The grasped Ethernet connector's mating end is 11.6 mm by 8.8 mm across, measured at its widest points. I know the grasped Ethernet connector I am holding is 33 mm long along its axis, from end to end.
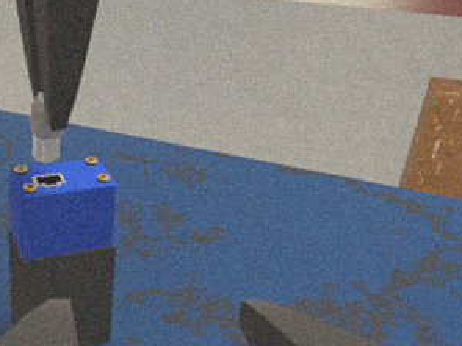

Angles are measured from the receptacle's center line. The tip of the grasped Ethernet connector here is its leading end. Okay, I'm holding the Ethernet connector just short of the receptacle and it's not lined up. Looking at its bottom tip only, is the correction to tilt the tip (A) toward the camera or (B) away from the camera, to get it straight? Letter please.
A

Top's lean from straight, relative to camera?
9° toward the camera.

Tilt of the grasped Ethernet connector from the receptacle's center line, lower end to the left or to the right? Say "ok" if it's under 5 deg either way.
ok

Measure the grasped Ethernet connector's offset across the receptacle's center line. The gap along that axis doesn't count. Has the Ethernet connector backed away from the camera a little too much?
Yes

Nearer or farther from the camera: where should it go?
nearer

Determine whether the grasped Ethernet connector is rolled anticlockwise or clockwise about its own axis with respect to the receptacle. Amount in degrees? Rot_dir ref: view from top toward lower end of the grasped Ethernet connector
Unclear from this view: somewhere between 27 deg clockwise and 5 deg anticlockwise. I'd look again from closer, or from another side.
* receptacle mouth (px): (48, 179)
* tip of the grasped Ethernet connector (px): (45, 156)
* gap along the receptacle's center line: 9.2 mm
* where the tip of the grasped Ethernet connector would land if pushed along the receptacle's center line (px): (45, 173)
